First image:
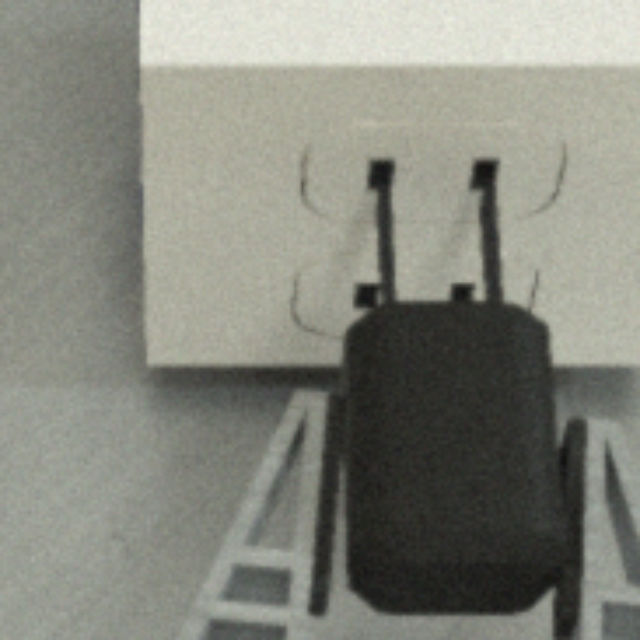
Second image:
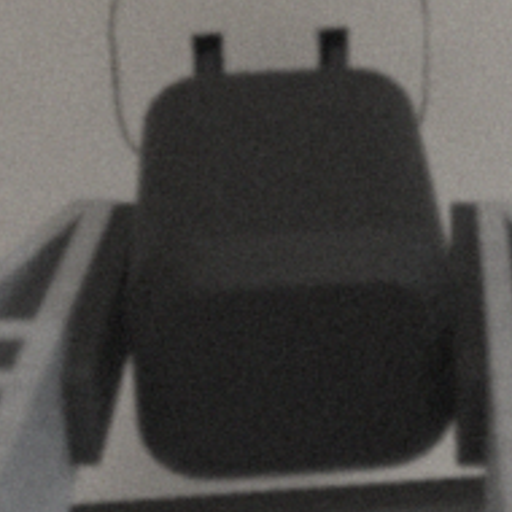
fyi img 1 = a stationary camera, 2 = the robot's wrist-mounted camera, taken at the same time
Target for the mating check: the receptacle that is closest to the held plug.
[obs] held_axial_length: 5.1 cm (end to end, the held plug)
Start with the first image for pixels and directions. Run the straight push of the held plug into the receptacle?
Yes. It's lined up and straight, so push it straight in.
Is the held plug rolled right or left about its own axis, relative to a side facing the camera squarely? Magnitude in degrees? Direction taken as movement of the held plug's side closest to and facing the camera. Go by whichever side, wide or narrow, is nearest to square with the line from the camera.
right, 5.8 deg
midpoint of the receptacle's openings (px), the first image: [432, 174]
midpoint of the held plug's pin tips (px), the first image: [435, 195]
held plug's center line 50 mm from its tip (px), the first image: [456, 583]
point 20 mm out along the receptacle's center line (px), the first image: [440, 321]
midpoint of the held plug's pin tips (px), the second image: [274, 77]
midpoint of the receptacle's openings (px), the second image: [271, 65]
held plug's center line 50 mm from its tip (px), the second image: [297, 374]
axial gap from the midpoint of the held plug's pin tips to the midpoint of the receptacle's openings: 3.0 mm
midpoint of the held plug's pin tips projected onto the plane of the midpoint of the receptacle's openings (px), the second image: [273, 64]
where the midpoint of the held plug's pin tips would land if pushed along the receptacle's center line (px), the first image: [434, 173]
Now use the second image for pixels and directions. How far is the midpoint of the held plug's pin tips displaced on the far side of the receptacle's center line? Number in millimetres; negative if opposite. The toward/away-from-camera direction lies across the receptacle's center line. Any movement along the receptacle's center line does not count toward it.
-0.2
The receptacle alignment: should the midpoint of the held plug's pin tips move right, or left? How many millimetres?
left, 0.2 mm
